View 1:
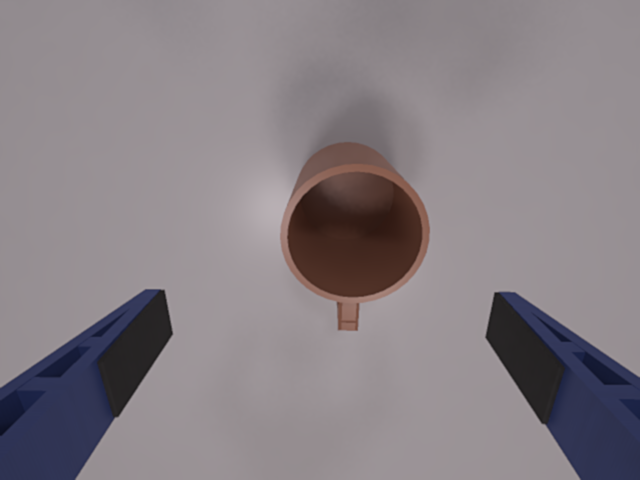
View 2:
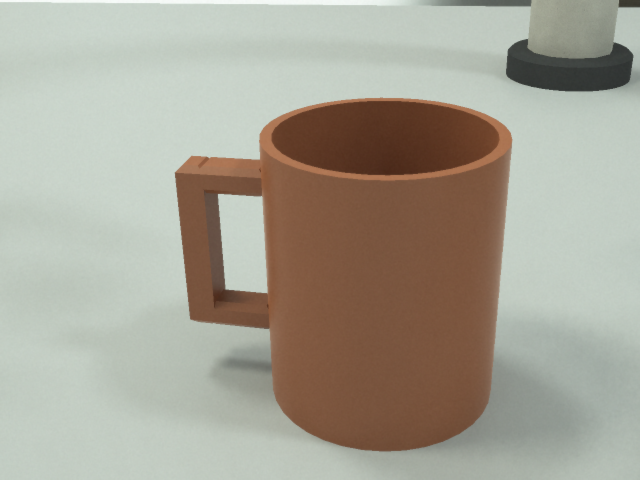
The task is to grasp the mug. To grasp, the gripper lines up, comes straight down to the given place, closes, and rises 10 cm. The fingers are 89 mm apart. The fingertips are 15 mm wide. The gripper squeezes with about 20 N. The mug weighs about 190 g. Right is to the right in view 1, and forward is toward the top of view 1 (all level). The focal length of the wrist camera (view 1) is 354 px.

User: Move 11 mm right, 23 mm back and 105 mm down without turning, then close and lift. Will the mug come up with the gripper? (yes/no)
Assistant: yes

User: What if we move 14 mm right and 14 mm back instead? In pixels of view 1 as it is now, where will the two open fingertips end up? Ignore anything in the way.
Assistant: (223, 353) and (528, 357)

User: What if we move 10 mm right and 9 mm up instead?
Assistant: (193, 331) and (543, 335)

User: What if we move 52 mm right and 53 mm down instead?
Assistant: (346, 243) and (564, 244)

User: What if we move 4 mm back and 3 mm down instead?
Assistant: (175, 316) and (482, 319)

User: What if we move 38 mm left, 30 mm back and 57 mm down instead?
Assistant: (150, 297) and (341, 299)

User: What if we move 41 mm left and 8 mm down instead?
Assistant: (48, 295) and (340, 297)

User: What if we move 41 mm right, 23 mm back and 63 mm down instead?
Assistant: (319, 280) and (511, 281)
